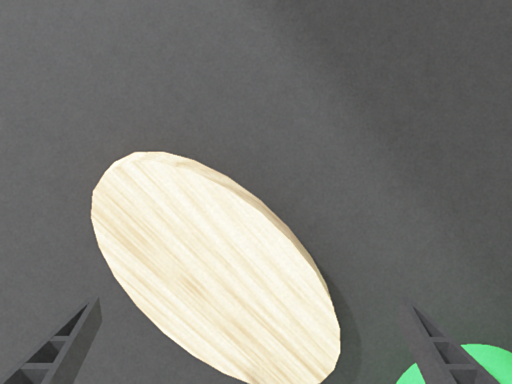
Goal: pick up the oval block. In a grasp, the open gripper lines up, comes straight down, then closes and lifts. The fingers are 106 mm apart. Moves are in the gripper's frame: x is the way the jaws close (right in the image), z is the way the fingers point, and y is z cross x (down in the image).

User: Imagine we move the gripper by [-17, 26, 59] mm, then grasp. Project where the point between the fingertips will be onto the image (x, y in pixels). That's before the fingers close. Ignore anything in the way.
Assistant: [216, 279]

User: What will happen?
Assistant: A finger hits the oval block on the way in.
